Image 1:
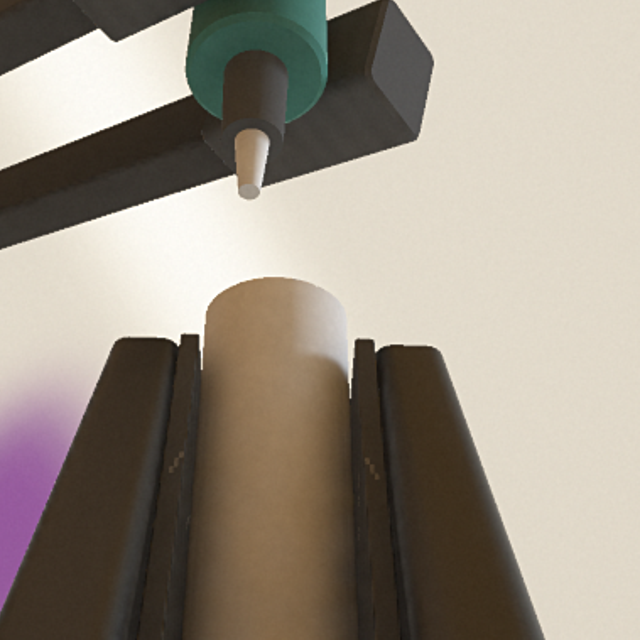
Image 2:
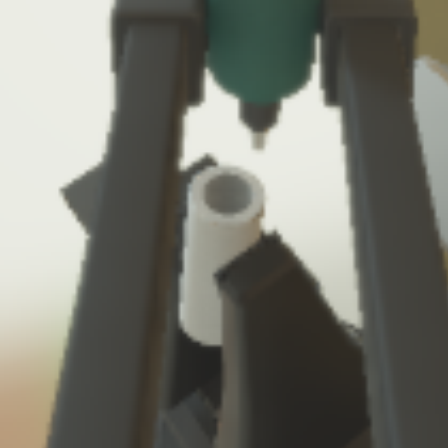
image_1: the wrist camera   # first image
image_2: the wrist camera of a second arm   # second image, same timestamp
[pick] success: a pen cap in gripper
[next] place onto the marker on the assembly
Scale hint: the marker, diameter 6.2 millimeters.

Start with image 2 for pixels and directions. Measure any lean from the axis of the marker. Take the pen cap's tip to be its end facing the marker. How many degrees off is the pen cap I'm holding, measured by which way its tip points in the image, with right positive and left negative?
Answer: 4°
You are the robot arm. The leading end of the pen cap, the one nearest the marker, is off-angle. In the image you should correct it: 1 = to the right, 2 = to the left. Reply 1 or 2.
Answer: 2
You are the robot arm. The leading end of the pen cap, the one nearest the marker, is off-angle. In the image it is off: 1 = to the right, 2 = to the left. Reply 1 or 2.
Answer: 1
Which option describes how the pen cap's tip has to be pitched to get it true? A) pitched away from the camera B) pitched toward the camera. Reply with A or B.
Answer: B
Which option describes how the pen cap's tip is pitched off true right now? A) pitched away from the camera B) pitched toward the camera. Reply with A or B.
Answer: A
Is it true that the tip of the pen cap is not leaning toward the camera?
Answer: Yes
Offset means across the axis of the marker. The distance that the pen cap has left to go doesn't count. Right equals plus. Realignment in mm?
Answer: 4.2 mm
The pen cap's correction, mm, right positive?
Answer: 4.2 mm
